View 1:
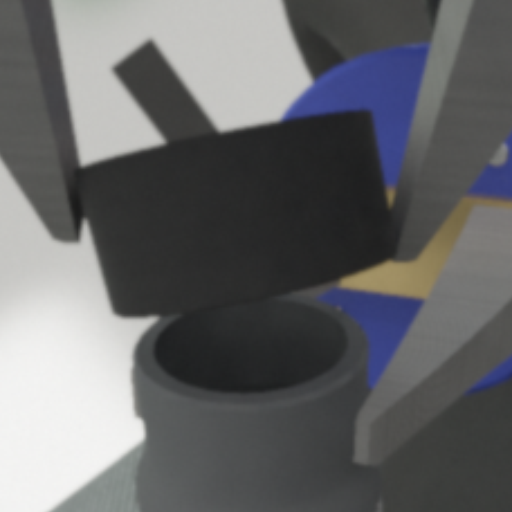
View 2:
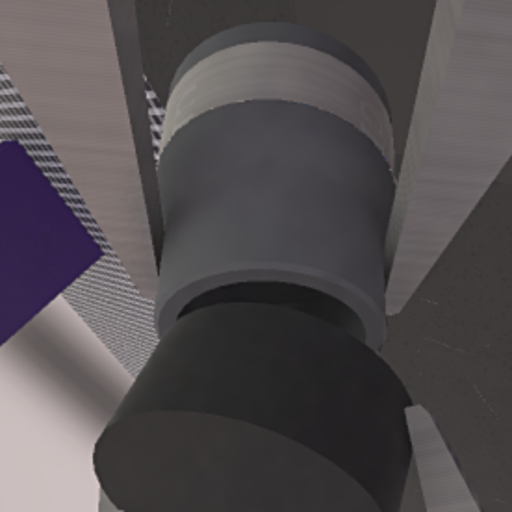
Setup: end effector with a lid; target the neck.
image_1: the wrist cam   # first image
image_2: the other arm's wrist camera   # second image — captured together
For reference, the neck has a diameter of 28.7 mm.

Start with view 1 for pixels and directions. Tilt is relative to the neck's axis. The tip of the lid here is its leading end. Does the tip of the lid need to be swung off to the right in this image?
No.

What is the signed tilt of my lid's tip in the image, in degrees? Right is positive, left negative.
9°

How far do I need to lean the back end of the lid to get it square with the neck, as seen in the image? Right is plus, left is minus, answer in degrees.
9°

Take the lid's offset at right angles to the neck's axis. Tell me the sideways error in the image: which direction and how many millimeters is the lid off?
Right, 1.0 mm

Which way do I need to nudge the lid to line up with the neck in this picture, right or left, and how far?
Left, 1.0 mm

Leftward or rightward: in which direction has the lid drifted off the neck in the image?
Rightward

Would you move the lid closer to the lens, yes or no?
No

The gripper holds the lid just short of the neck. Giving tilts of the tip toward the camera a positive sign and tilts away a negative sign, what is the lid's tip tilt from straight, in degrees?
+19°

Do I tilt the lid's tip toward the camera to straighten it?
No.
